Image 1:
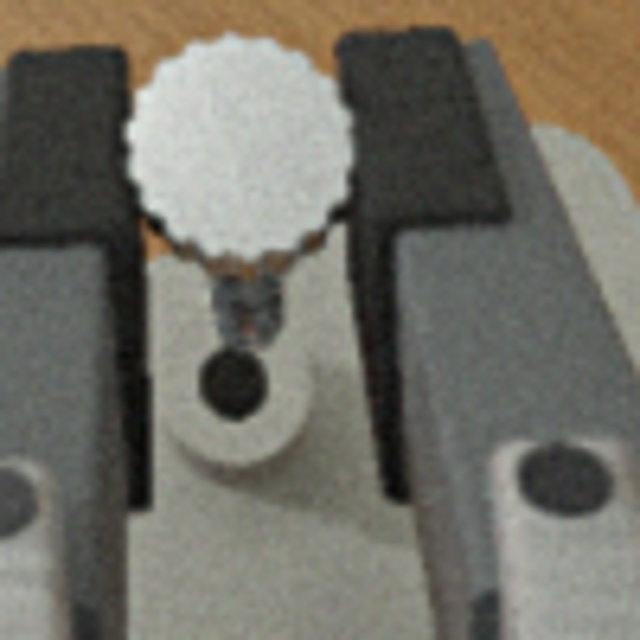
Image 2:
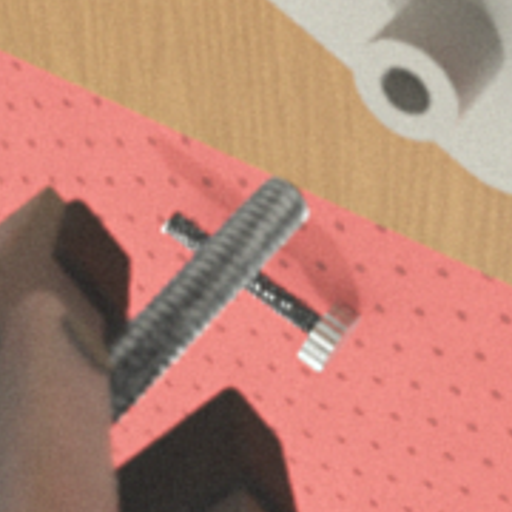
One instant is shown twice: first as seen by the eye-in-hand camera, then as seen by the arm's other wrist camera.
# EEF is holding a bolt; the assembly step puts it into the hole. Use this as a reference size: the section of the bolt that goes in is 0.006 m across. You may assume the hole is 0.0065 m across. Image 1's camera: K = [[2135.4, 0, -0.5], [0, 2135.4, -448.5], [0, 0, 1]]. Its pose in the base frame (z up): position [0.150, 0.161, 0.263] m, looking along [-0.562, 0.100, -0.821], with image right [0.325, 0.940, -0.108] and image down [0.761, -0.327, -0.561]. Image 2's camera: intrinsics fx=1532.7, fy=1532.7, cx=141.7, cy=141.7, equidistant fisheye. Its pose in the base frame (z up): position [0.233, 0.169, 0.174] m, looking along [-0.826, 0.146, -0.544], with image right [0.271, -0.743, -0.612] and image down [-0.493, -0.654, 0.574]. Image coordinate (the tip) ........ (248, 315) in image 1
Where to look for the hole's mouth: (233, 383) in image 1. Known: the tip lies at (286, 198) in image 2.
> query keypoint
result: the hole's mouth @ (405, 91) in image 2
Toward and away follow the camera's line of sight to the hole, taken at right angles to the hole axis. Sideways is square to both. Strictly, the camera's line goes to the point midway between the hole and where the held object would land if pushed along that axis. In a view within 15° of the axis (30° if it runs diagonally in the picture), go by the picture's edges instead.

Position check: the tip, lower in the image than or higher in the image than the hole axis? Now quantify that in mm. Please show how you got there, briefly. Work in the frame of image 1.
Tip at (248, 315), hole at (233, 383)
Gap along the axis ≈ 21.6 mm
Pushed straight in, it lands at (250, 381)
Its miss has a component of 1.7 px toward the top of the picture
Scale that way ≈ 11.79 px/mm
Offset = 1.7 / 11.79 = 0.1 mm
Final answer: higher, 0.1 mm
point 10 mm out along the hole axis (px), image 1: (231, 354)
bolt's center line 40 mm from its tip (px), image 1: (241, 162)
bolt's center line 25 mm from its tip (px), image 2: (136, 358)
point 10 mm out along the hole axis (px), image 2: (357, 143)
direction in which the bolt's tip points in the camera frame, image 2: [0.60, -0.57, 0.56]
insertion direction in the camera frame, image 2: [0.61, -0.57, 0.54]
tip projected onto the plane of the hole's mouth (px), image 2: (396, 80)
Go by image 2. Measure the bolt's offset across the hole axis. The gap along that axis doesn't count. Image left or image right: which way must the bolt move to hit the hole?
Image right
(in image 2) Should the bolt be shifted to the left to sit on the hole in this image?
No
